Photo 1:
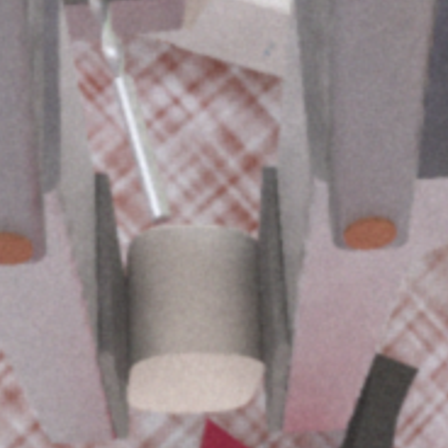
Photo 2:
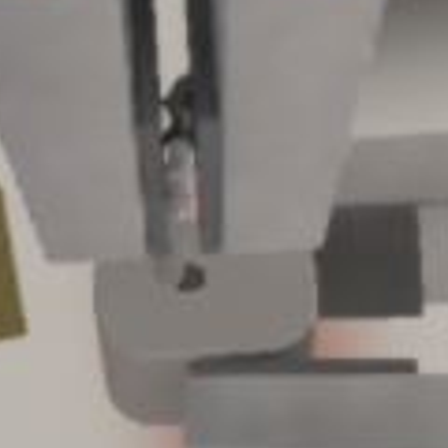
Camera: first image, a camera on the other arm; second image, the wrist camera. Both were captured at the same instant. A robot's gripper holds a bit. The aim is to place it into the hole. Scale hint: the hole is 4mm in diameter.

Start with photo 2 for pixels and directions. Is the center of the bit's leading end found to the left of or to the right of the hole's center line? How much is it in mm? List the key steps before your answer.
Leading end at [169, 273], hole at [187, 275]
Gap along the axis ≈ 8.1 mm
Pushed straight in, it lands at [171, 311]
Its miss has a component of 17.8 px to the left
Scale that way ≈ 9.07 px/mm
Offset = 17.8 / 9.07 = 2.0 mm
=> left, 2.0 mm
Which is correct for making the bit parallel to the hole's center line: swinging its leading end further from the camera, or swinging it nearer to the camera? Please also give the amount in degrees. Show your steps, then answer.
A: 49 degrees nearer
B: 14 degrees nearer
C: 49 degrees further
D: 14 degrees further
Leading end at [169, 273]
30 mm back along its center line: [174, 173]
If it were straight, that would be at [156, 102]
The difference has a component of 65.7 px nearer to the camera
At about 9.13 px/mm, that's 65.7 / 9.13 = 7.2 mm
Its back end leans asin(7.2 / 30) = 14° that way, so its leading end points further from the camera
=> B
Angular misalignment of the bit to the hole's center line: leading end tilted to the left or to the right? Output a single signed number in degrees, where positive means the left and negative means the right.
2
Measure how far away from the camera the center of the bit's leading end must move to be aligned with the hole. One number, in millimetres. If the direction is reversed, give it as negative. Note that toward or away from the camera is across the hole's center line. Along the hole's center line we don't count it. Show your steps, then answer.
Photo 2: leading end at [169, 273], hole at [187, 275]
Photo 1: leading end at [162, 220], hole at [198, 269]
Let g be the gap along the axis, d the offset away from photo 2's camera, and s the offset to the right in photo 2
s ≈ -2.0 mm
In photo 2 it looks 0.3 mm out along the axis: 0.51 g + 0.86 d + 0.01 s = 0.3
In photo 1 it looks 6.9 mm out along the axis: 0.92 g - 0.05 d + 0.4 s = 6.9
Solving: g = 8.1 mm, d = -4.4 mm
=> 4.4
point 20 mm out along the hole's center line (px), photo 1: [193, 138]
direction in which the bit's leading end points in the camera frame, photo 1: [0.27, 0.95, -0.14]
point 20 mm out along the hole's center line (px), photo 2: [181, 173]
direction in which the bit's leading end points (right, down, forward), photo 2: [-0.07, 0.25, 0.97]
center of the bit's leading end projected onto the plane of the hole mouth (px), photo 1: [164, 275]
